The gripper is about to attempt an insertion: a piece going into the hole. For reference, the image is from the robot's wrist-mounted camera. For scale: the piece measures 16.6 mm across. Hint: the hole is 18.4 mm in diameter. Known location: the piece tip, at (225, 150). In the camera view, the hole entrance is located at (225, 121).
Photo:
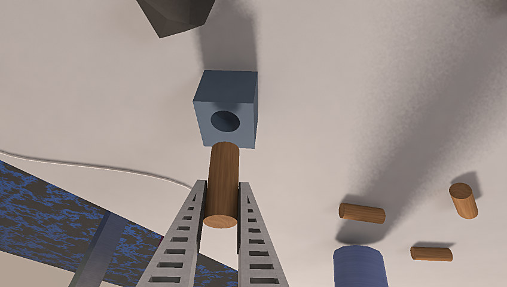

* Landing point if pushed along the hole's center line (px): (229, 128)
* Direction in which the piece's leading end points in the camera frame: [-0.01, -0.78, 0.63]
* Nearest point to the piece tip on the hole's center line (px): (220, 143)
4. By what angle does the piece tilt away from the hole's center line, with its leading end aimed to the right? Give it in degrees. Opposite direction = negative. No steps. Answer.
-6.0
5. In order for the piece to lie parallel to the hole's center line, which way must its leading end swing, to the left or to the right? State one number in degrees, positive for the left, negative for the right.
-6.0
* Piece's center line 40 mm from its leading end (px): (220, 214)
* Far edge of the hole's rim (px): (223, 131)
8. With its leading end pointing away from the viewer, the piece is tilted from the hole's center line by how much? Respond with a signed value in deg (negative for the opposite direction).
-1.2
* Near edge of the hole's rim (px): (227, 111)
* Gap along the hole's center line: 18.2 mm
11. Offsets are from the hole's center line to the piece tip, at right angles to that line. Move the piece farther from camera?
No
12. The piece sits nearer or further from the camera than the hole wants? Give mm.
Further, 5.1 mm.
